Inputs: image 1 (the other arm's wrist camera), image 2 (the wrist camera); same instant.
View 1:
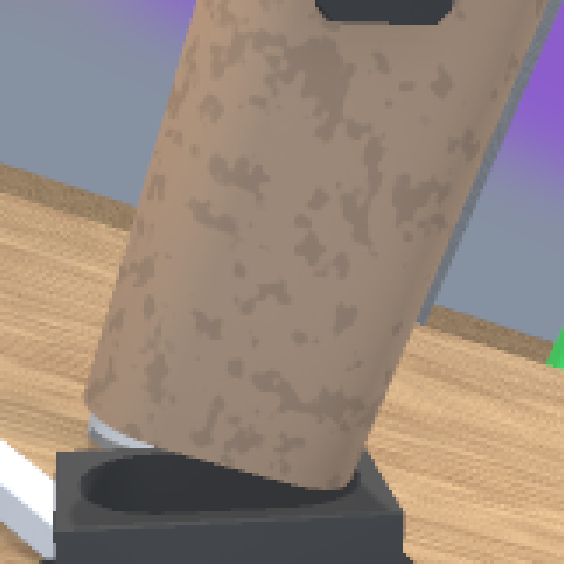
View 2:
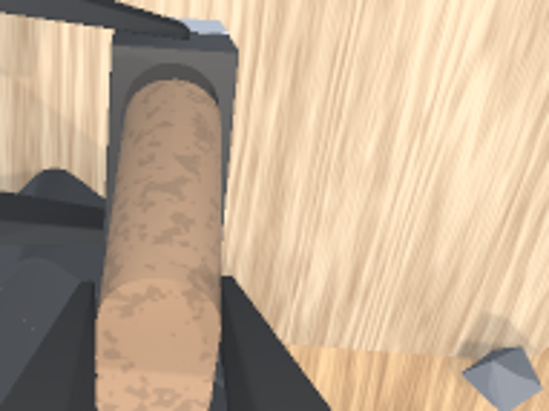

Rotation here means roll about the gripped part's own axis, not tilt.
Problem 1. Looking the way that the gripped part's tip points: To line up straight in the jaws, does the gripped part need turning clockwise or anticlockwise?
anticlockwise
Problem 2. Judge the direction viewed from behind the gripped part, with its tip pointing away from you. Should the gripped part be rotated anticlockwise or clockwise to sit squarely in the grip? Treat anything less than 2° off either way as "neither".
anticlockwise
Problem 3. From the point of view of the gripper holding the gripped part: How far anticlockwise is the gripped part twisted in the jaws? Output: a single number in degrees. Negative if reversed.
-5
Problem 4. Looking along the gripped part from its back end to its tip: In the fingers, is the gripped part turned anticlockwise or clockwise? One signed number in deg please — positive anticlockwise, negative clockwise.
-5
